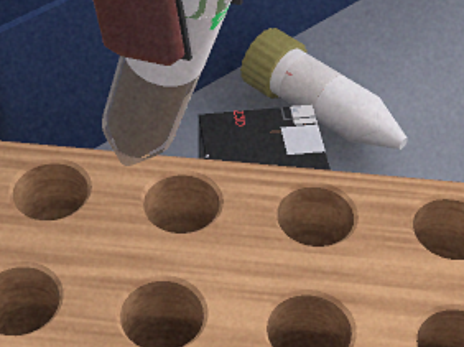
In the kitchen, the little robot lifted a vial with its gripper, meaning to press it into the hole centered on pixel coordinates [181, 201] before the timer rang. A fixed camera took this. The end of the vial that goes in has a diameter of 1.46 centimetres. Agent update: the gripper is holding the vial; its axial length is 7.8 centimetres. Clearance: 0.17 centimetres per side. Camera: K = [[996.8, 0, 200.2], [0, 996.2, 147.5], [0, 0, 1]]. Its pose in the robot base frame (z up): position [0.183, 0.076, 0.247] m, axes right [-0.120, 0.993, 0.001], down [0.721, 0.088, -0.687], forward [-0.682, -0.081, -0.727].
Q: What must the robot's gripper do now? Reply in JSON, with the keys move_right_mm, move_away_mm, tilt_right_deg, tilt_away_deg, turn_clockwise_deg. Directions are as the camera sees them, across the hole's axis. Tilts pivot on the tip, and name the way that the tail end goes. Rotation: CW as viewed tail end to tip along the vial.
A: {"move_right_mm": 11.5, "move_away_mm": 11.4, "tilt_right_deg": -12, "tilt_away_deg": 14, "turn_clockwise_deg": 0}

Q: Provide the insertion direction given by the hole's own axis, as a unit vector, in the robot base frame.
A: [0.00, 0.00, -1.00]

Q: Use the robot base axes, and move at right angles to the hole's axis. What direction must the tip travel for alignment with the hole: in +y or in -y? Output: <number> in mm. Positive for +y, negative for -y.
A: 9.2

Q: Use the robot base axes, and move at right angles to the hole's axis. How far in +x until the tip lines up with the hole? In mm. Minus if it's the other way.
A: -13.3

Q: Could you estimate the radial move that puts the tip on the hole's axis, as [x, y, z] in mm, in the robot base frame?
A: [-13.3, 9.2, 0.0]

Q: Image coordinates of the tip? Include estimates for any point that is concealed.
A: (127, 158)

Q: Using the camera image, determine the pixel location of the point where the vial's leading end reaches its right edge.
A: (136, 158)

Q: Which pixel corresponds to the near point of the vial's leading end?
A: (127, 166)

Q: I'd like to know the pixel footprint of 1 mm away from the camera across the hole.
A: 3.2

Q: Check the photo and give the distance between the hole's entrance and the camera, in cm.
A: 23.6 cm

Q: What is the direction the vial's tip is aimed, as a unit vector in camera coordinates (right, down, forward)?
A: [-0.23, 0.49, 0.84]

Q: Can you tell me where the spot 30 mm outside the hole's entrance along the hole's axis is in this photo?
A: (179, 110)

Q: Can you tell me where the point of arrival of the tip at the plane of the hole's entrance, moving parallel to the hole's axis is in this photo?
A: (133, 241)
